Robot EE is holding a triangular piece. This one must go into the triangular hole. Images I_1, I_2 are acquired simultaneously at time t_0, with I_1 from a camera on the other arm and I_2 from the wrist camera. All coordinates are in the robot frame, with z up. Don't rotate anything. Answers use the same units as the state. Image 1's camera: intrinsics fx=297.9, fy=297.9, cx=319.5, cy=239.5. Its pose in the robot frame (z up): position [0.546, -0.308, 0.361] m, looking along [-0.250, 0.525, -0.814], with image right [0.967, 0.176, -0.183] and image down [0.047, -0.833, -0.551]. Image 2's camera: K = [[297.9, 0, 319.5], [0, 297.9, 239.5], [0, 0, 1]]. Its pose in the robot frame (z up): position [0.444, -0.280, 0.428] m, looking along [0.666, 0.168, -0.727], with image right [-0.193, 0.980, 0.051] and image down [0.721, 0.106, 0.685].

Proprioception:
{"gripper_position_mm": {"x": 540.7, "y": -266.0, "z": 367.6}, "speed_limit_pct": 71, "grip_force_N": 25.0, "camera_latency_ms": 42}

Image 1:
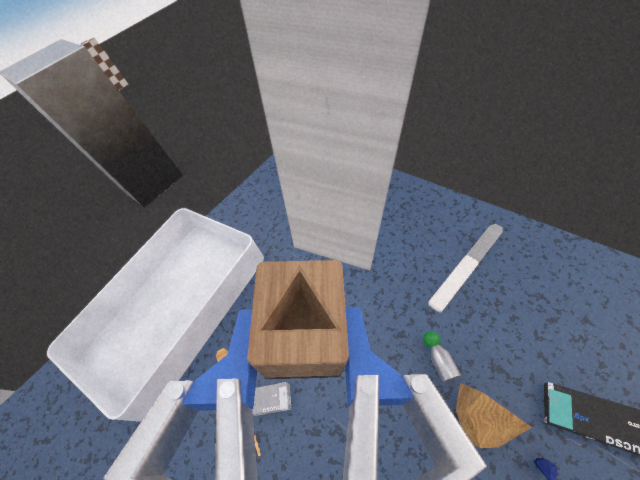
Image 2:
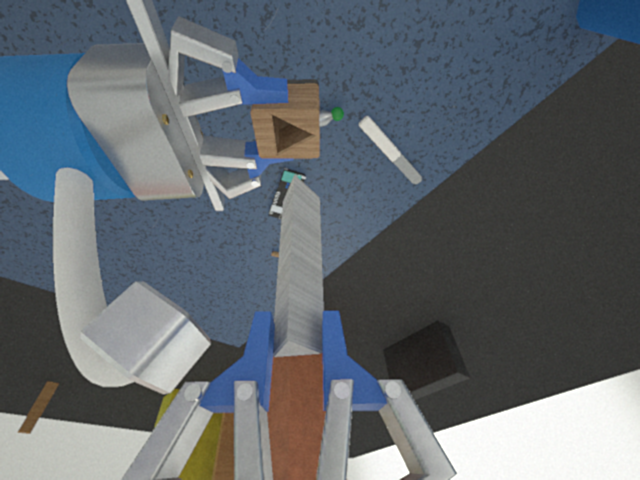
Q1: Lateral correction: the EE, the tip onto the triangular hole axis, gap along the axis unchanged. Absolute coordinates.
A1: {"x": 530.4, "y": -274.9, "z": 369.6}
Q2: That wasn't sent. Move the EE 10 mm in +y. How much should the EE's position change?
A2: {"x": 0.0, "y": 10.0, "z": 0.0}
